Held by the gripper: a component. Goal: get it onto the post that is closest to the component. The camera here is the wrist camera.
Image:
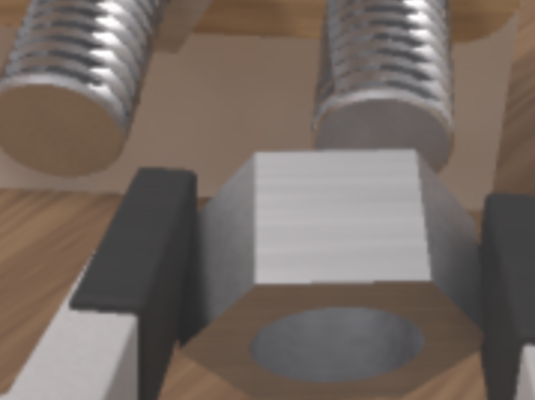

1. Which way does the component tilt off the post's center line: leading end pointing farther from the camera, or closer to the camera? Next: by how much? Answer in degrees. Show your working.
Leading end at (330, 221)
10 mm back along its center line: (334, 292)
If it were straight, that would be at (325, 285)
The difference has a component of 8.0 px farther from the camera
At about 5.03 px/mm, that's 8.0 / 5.03 = 1.6 mm
Its tail end leans asin(1.6 / 10) = 9° that way, so its leading end points closer to the camera
Answer: closer, 9°
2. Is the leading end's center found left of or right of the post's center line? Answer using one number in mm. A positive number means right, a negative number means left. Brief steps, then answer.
Leading end at (330, 221), post at (382, 146)
Gap along the axis ≈ 12.1 mm
Pushed straight on, it lands at (335, 152)
Its miss has a component of 46.2 px left
Scale that way ≈ 7.38 px/mm
Offset = 46.2 / 7.38 = 6.3 mm
Answer: -6.3
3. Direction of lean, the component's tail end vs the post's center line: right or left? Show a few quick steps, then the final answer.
Leading end at (330, 221)
10 mm back along its center line: (334, 292)
If it were straight, that would be at (325, 285)
The difference has a component of 9.2 px right
At about 8.28 px/mm, that's 9.2 / 8.28 = 1.1 mm
Its tail end leans asin(1.1 / 10) = 6° that way, so its leading end points left
Answer: right
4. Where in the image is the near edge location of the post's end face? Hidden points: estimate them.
(386, 98)
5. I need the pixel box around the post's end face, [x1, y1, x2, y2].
[316, 98, 449, 191]
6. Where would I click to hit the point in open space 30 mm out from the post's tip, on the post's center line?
(376, 336)
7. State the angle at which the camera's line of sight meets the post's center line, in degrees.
46°
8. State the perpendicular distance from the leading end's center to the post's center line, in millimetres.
6.5 mm
